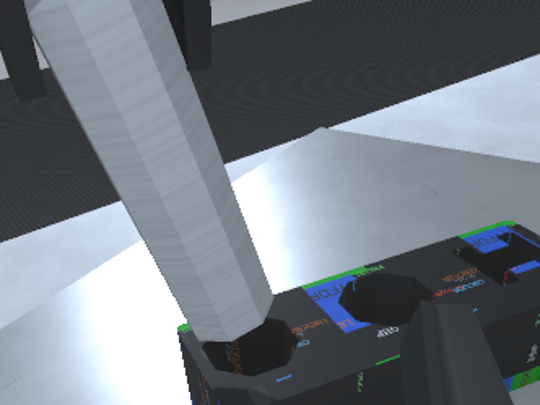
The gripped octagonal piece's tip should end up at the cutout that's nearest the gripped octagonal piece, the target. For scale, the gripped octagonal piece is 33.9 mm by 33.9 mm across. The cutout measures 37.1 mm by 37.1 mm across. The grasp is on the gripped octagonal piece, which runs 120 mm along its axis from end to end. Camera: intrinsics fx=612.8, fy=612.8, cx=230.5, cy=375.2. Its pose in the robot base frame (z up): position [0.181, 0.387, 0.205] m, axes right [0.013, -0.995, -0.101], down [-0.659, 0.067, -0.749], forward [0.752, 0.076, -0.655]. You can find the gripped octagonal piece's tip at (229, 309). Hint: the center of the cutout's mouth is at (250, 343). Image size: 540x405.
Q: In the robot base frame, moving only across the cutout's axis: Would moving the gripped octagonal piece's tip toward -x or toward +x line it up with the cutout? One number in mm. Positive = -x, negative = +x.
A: 0

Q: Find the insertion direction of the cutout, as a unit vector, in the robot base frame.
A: [0.00, 0.00, -1.00]

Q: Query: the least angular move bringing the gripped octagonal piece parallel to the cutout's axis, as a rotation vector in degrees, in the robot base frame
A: [13, 7, 0]

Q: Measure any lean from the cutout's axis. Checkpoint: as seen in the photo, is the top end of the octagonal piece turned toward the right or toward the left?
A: left

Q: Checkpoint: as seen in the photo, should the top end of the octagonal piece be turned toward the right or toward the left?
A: right

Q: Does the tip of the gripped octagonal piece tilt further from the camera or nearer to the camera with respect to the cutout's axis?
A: Further

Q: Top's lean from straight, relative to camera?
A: 6° toward the camera.

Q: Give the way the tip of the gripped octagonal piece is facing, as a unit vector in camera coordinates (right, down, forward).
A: [0.32, 0.63, 0.70]

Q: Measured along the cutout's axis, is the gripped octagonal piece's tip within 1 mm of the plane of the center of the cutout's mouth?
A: No

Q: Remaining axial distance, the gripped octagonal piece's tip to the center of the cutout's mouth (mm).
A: 18 mm

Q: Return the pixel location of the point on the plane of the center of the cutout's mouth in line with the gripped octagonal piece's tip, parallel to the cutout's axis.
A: (234, 345)
